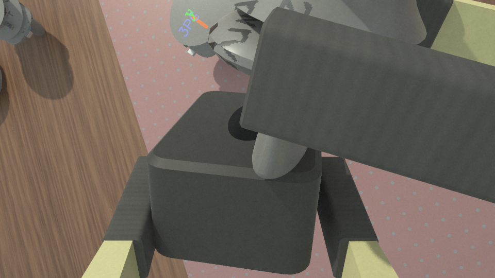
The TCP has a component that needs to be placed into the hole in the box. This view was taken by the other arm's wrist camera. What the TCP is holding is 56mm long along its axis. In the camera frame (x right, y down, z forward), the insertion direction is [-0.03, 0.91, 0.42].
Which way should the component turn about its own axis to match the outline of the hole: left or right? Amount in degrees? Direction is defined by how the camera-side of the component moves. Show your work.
Across its tip, its midline runs from x=261, y=140 to x=301, y=157
Matched to the hole, that would run from x=259, y=142 to x=302, y=154
So it's rolled about 13° left
Final answer: right, 13°
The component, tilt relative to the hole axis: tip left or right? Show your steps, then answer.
Tip at x=281, y=148
30 mm back along its center line: x=314, y=42
If it were straight, that would be at x=289, y=35
The difference has a component of 24.5 px right
At about 4.35 px/mm, that's 24.5 / 4.35 = 5.6 mm
Its rear end leans asin(5.6 / 30) = 11° that way, so its tip points left
Final answer: left
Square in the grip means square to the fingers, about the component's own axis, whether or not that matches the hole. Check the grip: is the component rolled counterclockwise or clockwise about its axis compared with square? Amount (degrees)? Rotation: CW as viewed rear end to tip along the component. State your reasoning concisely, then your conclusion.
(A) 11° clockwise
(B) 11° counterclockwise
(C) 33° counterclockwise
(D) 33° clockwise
Across its tip, its midline runs from x=261, y=140 to x=301, y=157
Square in the fingers, that would run from x=260, y=142 to x=302, y=155
So it's rolled about 11° clockwise
Final answer: A
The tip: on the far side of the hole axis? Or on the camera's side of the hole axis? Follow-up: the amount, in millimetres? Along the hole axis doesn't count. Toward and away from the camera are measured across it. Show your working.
Tip at x=281, y=148, hole at x=253, y=119
Gap along the axis ≈ 2.5 mm
Pushed straight in, it lands at x=280, y=157
Its miss has a component of 35.8 px towards the camera
Scale that way ≈ 1.37 px/mm
Offset = 35.8 / 1.37 = 26.1 mm
Final answer: camera's side, 26.1 mm
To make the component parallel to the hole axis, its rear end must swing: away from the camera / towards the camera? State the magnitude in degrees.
away, 8°
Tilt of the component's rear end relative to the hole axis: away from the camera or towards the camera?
towards
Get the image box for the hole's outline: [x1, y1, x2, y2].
[227, 102, 276, 140]
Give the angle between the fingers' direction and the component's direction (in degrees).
90°
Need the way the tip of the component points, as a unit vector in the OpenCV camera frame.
[-0.21, 0.81, 0.54]
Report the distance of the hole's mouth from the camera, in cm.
12.8 cm
